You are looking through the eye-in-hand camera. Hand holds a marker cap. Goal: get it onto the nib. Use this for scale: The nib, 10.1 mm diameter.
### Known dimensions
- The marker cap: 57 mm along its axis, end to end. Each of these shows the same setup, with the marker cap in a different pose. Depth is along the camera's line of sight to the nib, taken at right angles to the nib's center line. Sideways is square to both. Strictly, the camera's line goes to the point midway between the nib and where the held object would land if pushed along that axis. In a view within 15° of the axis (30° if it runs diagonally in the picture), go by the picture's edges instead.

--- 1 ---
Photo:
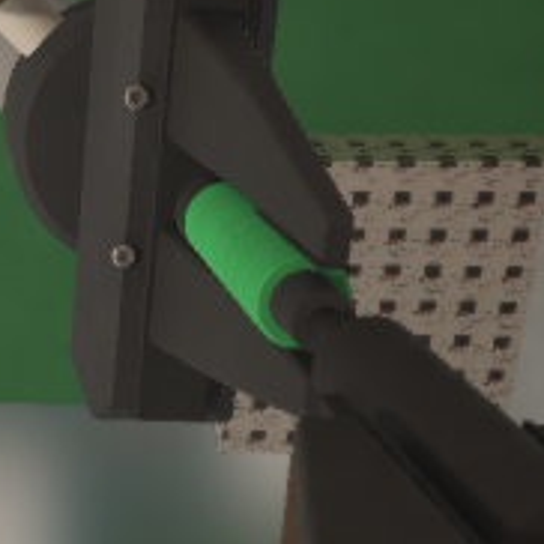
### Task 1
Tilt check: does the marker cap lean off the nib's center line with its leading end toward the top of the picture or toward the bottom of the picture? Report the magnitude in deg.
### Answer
0°
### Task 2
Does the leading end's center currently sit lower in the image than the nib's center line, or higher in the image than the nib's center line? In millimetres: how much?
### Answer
0 mm
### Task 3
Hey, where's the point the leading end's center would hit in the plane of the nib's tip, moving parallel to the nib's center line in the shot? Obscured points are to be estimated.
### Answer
[339, 339]

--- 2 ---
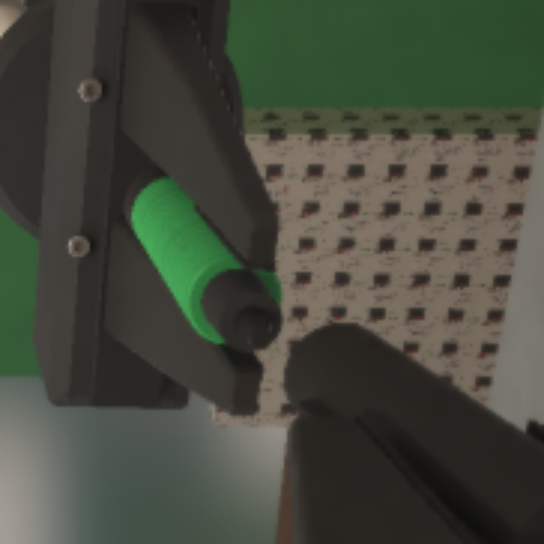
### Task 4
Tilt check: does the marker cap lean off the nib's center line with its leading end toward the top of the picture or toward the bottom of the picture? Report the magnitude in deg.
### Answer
Down, 3°
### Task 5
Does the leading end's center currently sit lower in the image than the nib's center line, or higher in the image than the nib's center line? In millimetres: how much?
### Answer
Higher, 1 mm
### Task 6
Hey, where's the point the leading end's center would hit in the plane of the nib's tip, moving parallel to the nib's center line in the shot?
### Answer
[301, 332]

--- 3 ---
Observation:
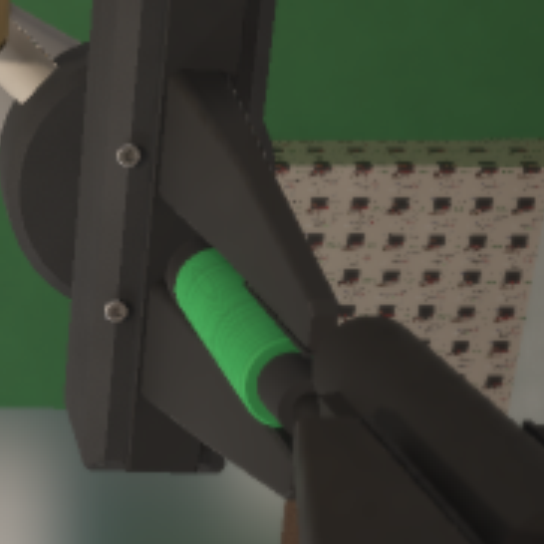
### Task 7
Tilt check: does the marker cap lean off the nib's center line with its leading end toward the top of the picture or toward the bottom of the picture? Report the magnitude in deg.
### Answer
0°
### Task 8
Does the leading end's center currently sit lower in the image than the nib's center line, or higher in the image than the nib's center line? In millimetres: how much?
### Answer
Higher, 12 mm
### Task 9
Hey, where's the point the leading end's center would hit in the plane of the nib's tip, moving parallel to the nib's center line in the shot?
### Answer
[342, 341]

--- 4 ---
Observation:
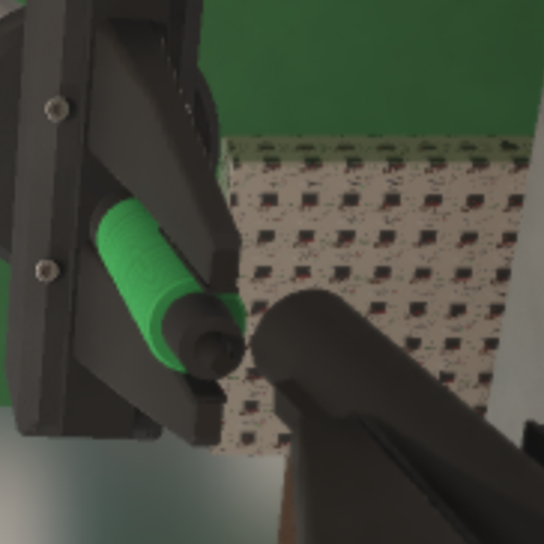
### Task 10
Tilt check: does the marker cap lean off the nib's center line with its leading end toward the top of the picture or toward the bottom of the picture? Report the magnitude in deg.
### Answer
Up, 7°
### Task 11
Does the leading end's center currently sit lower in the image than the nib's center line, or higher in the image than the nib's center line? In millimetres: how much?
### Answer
Higher, 5 mm
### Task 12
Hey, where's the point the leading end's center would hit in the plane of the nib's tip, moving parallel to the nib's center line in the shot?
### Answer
[291, 326]

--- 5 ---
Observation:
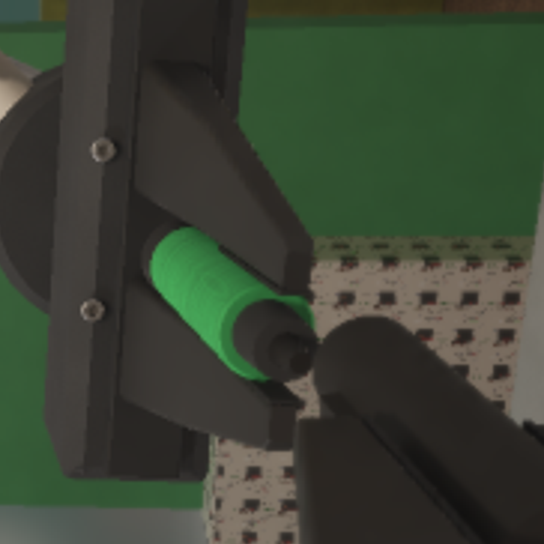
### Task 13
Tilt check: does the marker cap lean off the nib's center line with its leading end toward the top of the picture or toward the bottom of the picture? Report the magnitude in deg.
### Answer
Up, 4°
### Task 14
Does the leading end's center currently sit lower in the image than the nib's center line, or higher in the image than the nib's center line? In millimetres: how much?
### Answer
Higher, 1 mm
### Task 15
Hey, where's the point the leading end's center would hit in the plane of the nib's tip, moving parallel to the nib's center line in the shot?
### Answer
[348, 353]

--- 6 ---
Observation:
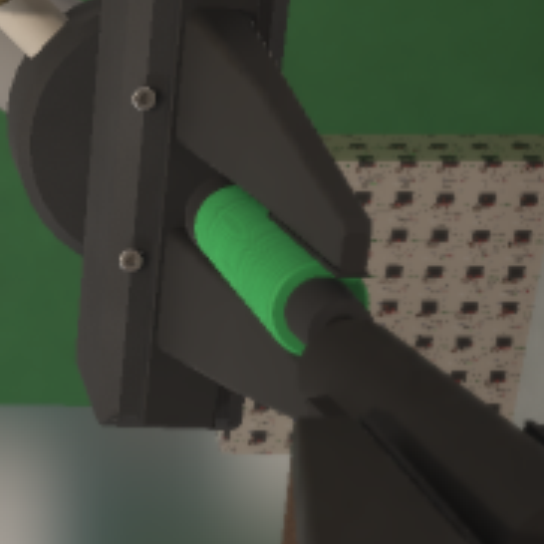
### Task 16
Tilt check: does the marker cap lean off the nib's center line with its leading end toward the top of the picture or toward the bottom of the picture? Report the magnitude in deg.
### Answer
Down, 1°
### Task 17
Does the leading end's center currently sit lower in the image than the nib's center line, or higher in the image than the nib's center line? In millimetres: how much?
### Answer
Lower, 1 mm
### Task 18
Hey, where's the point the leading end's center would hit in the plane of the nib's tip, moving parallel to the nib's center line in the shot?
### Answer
[336, 355]

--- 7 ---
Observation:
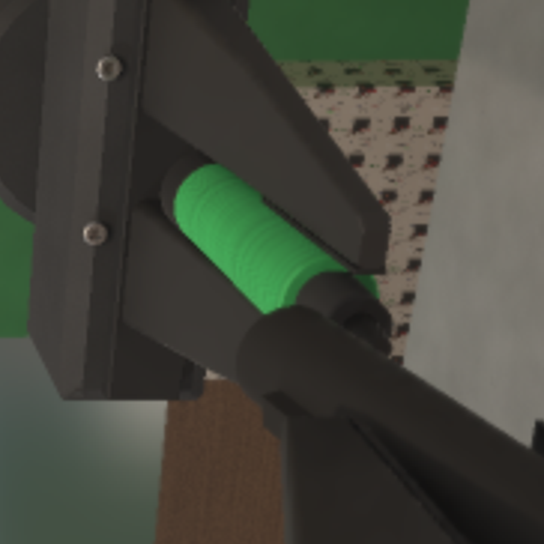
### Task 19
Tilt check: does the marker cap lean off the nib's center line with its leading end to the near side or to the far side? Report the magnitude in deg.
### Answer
Near side, 6°
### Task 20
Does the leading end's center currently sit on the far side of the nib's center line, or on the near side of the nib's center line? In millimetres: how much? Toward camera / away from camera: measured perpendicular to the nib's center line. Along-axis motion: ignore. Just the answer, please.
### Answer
Near side, 9 mm
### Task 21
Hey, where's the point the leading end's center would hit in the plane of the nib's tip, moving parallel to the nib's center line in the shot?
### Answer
[282, 352]

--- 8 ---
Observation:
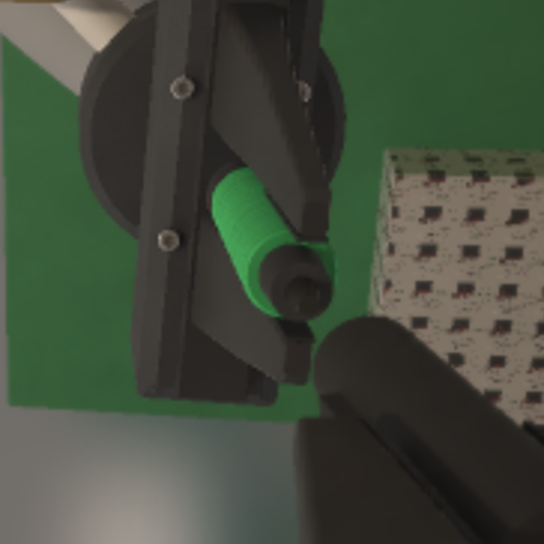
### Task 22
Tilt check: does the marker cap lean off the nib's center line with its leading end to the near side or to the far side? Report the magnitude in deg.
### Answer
Near side, 4°
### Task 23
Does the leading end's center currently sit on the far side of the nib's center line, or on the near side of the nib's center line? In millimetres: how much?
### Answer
Far side, 3 mm
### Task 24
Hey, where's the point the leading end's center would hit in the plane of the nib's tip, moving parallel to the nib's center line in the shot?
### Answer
[331, 312]
